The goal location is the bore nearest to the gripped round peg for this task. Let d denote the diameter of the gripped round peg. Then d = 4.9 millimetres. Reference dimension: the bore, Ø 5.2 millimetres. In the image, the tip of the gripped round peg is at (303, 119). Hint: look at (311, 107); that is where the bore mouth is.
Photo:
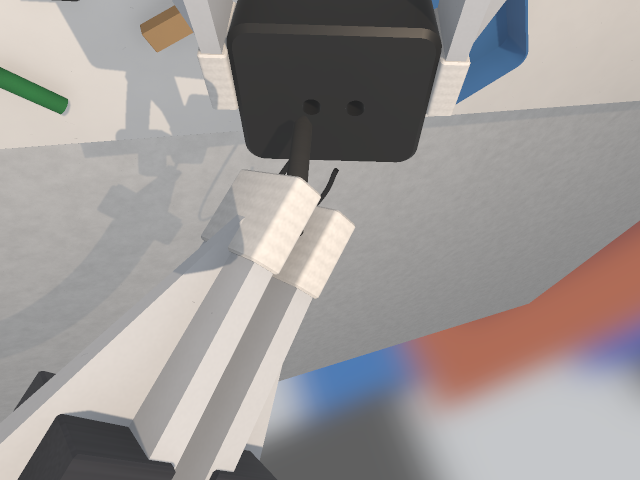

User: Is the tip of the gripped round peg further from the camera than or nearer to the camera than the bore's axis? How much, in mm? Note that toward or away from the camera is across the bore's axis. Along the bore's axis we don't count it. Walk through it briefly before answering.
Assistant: Tip at (303, 119), bore at (311, 107)
Gap along the axis ≈ 8.4 mm
Pushed straight in, it lands at (305, 98)
Its miss has a component of 8.5 px nearer to the camera
Scale that way ≈ 3.04 px/mm
Offset = 8.5 / 3.04 = 2.8 mm
So: 2.8 mm nearer
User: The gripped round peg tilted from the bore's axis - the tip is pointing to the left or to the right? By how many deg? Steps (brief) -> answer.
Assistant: Tip at (303, 119)
10 mm back along its center line: (300, 146)
If it were straight, that would be at (301, 146)
The difference has a component of 0.5 px to the left
At about 4.13 px/mm, that's 0.5 / 4.13 = 0.1 mm
Its back end leans asin(0.1 / 10) = 1° that way, so its tip points to the right
So: 1 degree right
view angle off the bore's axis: 39 degrees
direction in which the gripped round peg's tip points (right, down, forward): [0.03, -0.82, 0.57]
